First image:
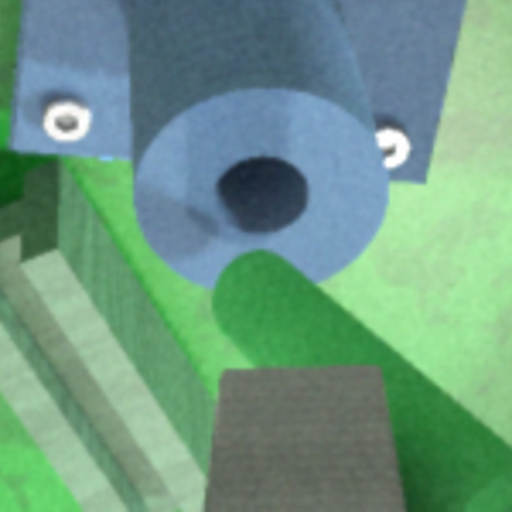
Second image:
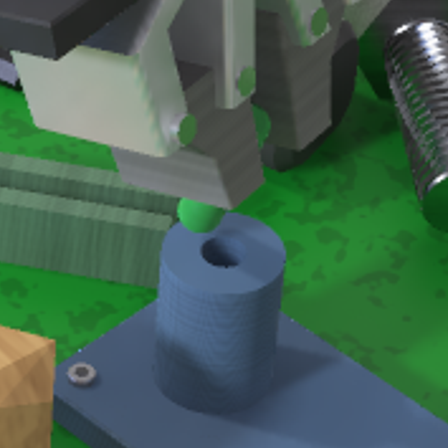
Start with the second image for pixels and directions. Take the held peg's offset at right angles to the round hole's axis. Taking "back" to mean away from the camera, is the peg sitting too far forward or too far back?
too far back

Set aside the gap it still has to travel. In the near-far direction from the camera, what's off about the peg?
It's too far from the camera.

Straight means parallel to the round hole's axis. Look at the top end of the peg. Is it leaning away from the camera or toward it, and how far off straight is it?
Toward the camera, 26.6 degrees

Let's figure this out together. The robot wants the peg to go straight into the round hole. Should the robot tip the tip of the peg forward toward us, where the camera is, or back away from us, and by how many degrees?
Forward toward us, 26.6 degrees.

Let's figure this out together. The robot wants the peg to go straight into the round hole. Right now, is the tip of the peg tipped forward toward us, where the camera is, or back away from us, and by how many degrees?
Back away from us, 26.6 degrees.

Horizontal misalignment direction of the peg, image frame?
left

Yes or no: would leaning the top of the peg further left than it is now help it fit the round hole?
yes

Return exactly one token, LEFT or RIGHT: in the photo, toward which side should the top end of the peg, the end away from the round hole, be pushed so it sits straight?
LEFT

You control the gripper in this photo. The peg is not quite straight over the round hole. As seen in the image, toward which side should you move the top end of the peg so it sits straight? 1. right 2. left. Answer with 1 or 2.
2
